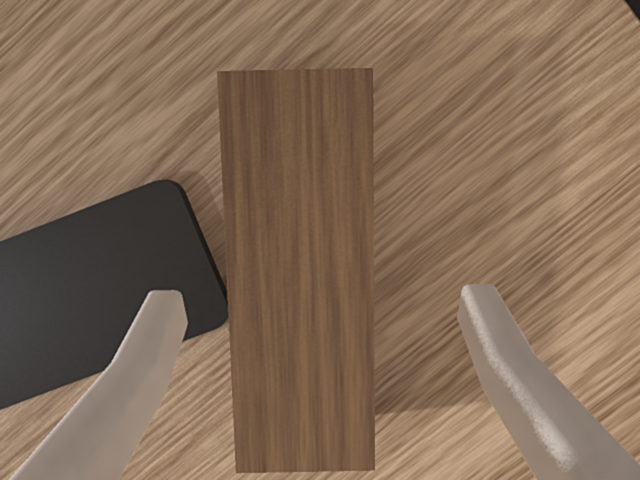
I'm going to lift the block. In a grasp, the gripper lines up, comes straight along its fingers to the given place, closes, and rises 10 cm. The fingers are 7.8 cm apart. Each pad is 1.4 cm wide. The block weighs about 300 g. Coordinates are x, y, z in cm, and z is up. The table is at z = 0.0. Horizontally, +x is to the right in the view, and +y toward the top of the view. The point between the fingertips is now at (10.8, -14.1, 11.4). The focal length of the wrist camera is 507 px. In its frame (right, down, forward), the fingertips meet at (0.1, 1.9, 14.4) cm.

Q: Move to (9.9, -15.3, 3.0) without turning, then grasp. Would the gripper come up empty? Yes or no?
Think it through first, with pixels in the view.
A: Open fingertips: (216, 283) and (388, 280)
Their height above the table: 3.0 cm
Way in: clear.
The fingers overlap it by 2.4 cm from their tips.
Width at the pads: 6.0 cm
Once gripped, the pads press on it head-on.
Weight: about 300 g
Center of mass: (302, 270)
The pads can hold that.
Answer: No

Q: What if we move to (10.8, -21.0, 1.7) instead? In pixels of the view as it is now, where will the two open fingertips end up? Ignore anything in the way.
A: (241, 391) and (399, 387)

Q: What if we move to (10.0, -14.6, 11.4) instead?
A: (157, 325) and (430, 320)
